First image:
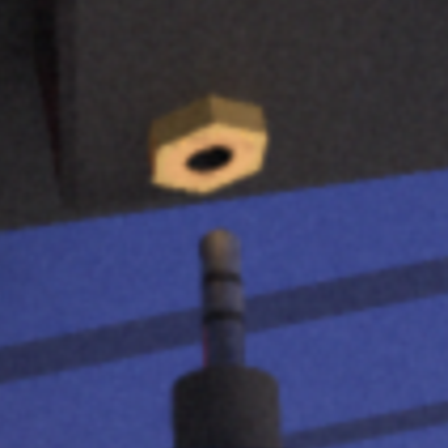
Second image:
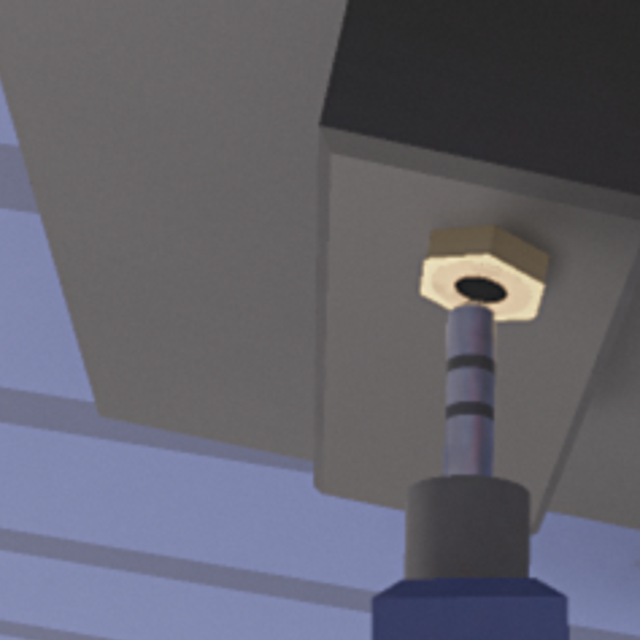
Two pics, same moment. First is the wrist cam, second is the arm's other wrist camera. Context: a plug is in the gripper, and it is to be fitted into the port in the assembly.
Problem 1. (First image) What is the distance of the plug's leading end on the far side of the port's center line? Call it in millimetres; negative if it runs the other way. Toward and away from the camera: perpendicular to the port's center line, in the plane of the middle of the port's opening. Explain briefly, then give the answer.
The first image: tip at [219, 236], port at [209, 159]
The second image: tip at [472, 308], port at [481, 289]
Let g be the gap along the axis, d the offset away from the first image's camera, and s the offset to the right in the first image
s ≈ -0.6 mm
In the first image it looks 6.2 mm out along the axis: 0.87 g + 0.49 d = 6.2
In the second image it looks 1.4 mm out along the axis: 0.88 g - 0.46 d + 0.09 s = 1.4
Solving: g = 4.3 mm, d = 5.0 mm
=> 5.0

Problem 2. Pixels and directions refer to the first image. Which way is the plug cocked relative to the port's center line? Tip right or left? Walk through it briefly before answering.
Tip at [219, 236]
10 mm back along its center line: [223, 344]
If it were straight, that would be at [243, 345]
The difference has a component of 18.9 px left
At about 12.05 px/mm, that's 18.9 / 12.05 = 1.6 mm
Its tail end leans asin(1.6 / 10) = 9° that way, so its tip points right
=> right

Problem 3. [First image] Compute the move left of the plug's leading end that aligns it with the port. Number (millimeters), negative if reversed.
-0.6

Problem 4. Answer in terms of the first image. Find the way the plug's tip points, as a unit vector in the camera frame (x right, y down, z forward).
[-0.03, -0.96, 0.29]

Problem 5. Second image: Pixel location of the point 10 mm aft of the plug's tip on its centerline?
[469, 441]

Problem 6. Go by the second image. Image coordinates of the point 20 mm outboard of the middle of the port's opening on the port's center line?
[431, 535]

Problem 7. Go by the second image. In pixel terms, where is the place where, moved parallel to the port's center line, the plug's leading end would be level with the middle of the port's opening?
[482, 254]

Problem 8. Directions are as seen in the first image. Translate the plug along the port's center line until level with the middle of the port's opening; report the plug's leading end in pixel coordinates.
[209, 190]
